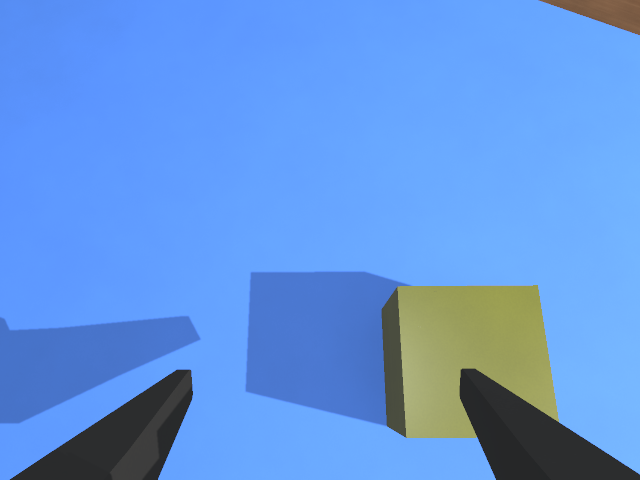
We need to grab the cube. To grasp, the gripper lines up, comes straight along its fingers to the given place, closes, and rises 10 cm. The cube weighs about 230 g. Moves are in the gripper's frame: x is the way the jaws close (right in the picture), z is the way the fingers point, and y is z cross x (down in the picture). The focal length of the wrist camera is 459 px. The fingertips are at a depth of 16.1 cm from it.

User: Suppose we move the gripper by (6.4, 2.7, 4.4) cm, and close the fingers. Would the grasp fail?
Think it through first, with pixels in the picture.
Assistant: Open fingertips: (362, 387) and (569, 387)
Their height above the table: 4.8 cm
Way in: clear.
The fingers overlap it by 2.1 cm from their tips.
Width at the pads: 6.2 cm
Once gripped, the pads press on it head-on.
Weight: about 230 g
Center of mass: (455, 362)
The pads can hold that.
Answer: No.

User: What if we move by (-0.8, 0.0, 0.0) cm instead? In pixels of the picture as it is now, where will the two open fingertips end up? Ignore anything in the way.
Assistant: (168, 382) and (436, 381)

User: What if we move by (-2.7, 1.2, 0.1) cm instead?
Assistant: (121, 412) and (382, 411)

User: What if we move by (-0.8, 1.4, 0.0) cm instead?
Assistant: (172, 419) and (434, 418)

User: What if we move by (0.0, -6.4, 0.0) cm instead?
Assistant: (179, 200) and (471, 198)

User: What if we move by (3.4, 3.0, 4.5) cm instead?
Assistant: (296, 391) and (501, 390)

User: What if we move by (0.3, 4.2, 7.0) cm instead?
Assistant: (240, 387) and (422, 387)

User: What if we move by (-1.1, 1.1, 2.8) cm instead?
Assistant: (185, 371) and (411, 370)

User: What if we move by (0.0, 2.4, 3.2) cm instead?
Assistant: (216, 395) and (435, 394)
